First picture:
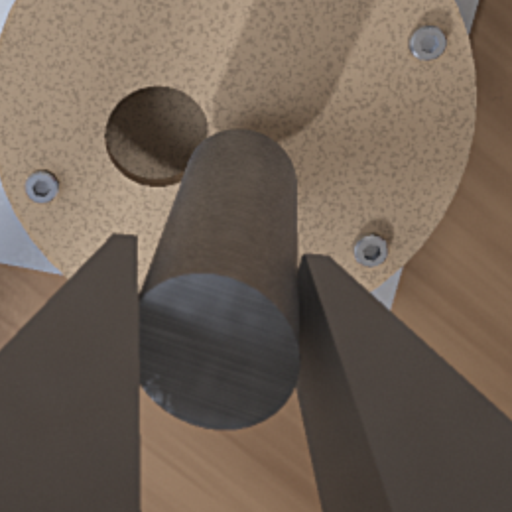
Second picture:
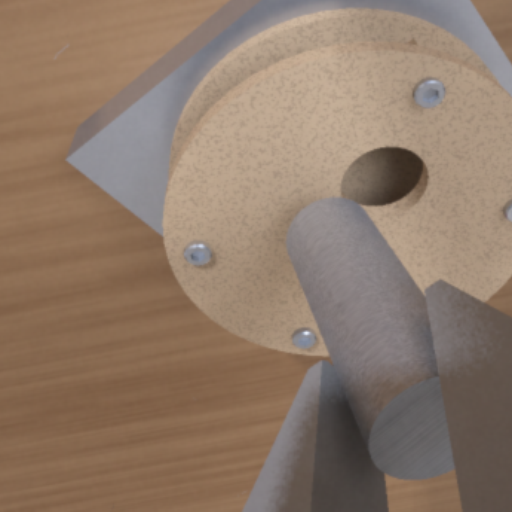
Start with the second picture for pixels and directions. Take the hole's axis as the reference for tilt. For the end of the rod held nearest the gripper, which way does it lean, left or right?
right
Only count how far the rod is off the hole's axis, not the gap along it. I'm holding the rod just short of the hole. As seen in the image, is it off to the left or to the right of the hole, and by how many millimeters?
To the left, 15.5 mm
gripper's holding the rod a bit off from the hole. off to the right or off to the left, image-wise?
to the left
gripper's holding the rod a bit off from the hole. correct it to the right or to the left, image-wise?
to the right
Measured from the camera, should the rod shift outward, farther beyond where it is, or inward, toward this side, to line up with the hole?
Inward
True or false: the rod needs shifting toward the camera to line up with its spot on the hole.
True
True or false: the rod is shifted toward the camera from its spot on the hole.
False
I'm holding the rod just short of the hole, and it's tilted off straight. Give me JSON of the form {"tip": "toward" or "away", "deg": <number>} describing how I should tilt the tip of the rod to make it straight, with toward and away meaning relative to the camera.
{"tip": "toward", "deg": 8}
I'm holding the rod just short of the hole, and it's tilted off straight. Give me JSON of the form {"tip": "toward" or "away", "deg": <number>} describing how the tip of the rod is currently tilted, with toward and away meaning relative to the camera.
{"tip": "away", "deg": 8}
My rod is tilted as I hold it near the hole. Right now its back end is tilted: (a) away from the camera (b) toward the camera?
b
